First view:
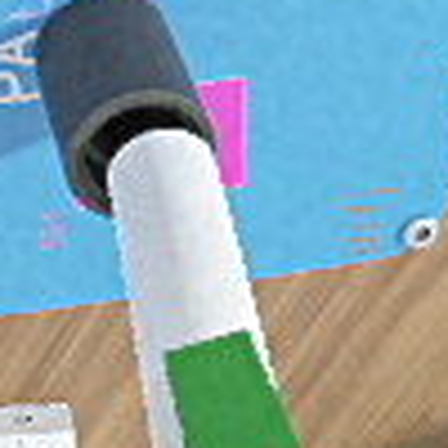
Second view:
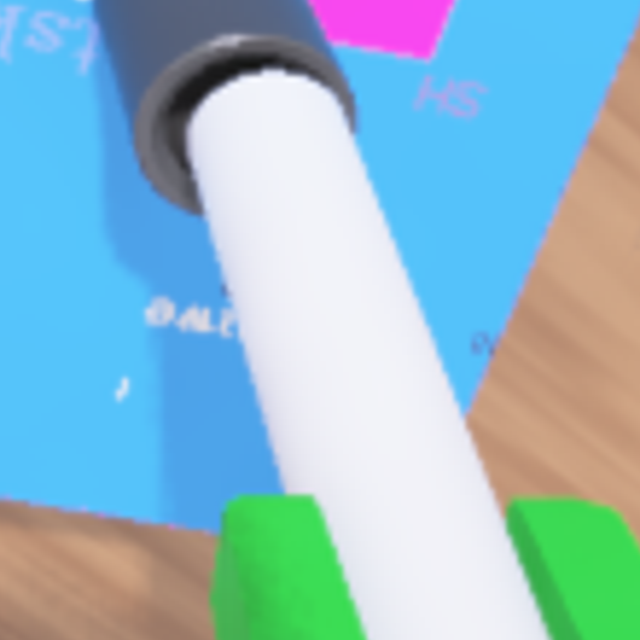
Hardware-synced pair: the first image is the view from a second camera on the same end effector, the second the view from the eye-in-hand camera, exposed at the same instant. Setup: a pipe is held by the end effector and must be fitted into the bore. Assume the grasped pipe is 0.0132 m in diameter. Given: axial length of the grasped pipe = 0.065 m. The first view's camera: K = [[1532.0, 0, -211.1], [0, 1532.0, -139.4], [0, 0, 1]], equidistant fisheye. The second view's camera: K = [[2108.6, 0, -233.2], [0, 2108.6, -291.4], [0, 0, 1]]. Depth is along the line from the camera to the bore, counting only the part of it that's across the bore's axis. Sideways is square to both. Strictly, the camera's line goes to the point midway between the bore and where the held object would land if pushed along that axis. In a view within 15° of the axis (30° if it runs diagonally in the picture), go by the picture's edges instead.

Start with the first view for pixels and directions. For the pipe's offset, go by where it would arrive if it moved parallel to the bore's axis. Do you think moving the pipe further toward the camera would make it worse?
No
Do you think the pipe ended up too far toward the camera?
No
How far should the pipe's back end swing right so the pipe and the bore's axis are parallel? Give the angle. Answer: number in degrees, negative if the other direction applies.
+4.5
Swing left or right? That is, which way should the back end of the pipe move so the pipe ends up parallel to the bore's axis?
right
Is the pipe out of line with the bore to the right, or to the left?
right
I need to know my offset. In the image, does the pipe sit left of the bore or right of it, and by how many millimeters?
Right of it, 1.7 mm
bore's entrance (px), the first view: (141,159)
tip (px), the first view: (161,174)
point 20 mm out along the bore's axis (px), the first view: (177,258)
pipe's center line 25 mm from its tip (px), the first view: (192,309)
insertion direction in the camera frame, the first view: [-0.01, -0.39, 0.92]
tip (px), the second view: (266,136)
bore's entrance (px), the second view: (246,132)
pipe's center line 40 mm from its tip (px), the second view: (394,517)
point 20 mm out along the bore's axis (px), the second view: (302,282)
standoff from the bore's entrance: 3.0 mm
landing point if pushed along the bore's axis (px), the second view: (258,115)
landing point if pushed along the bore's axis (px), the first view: (156,160)
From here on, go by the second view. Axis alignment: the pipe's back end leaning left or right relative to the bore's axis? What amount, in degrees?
left, 1.7°
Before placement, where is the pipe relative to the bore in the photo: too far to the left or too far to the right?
It's too far to the right.
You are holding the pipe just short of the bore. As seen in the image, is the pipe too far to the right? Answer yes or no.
Yes
